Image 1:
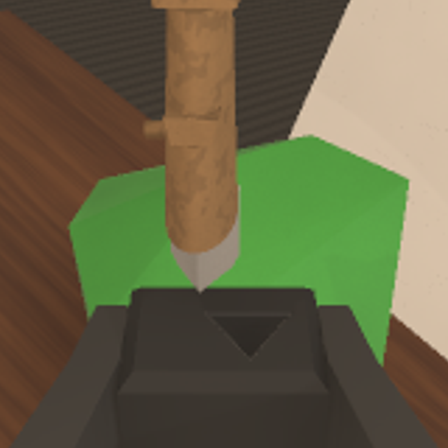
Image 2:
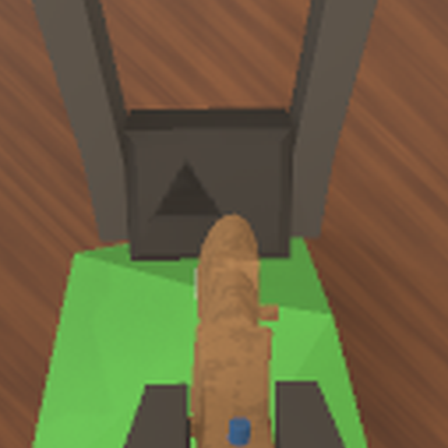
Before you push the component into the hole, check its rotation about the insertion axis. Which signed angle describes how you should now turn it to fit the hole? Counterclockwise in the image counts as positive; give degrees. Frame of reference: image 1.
+6°
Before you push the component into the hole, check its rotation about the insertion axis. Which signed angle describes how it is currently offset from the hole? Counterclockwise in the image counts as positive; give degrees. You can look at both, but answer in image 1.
-6°
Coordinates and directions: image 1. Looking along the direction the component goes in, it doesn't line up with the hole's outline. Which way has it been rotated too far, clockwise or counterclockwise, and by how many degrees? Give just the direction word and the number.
clockwise 6
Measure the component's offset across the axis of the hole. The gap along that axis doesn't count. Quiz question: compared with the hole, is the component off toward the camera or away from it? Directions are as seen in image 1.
Away from it
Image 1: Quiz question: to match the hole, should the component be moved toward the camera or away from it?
Toward it
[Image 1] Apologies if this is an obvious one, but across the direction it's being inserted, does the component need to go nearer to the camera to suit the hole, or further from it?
nearer
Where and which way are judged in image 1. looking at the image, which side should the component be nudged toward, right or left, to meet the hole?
right
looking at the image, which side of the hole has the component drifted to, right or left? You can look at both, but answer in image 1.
left
